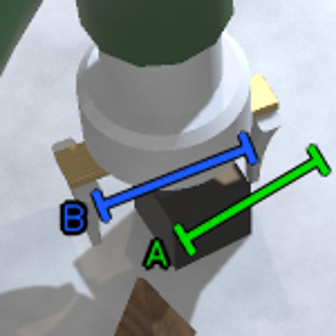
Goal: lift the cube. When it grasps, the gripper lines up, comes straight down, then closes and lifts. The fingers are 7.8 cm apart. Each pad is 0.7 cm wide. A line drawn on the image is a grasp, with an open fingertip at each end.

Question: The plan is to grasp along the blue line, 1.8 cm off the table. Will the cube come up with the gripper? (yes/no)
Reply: yes
